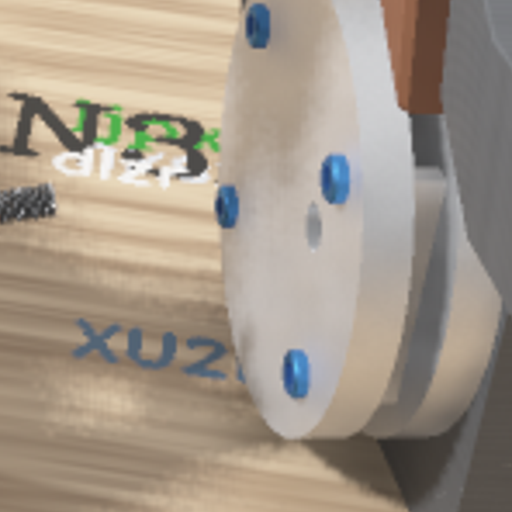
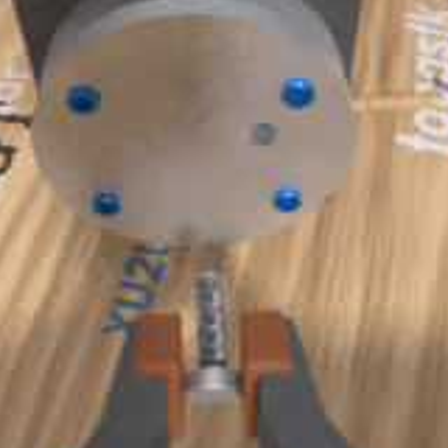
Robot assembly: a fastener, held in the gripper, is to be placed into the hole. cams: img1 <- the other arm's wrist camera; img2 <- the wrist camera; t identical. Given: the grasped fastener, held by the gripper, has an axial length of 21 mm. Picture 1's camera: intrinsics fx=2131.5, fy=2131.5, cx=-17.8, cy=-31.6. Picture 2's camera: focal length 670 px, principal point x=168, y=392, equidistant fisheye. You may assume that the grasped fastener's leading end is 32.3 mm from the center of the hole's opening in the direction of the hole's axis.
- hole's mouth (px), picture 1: x=313, y=227
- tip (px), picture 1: x=53, y=199
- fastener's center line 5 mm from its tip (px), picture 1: x=16, y=205
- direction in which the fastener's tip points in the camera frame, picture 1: [0.99, -0.14, 0.09]
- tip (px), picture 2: x=209, y=278
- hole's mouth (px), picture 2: x=262, y=135
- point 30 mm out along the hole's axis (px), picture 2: x=273, y=255
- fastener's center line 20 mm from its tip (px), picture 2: x=213, y=390
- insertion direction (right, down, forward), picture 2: [0.02, -0.91, 0.42]
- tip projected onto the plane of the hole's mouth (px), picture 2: x=206, y=147
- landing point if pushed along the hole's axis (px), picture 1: x=288, y=201
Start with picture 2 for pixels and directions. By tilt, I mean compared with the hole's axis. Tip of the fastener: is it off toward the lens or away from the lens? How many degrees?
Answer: Toward the lens, 10°
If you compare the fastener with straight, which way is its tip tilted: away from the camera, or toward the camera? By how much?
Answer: Toward the camera, 10 degrees
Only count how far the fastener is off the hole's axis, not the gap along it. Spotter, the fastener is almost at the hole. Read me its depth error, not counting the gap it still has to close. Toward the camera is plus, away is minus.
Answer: -2.7 mm
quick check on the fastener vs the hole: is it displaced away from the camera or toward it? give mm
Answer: away from the camera, 2.7 mm
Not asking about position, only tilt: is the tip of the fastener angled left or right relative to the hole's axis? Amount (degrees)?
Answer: 0°
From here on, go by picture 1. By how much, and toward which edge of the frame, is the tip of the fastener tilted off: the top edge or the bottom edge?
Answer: 9° toward the top edge
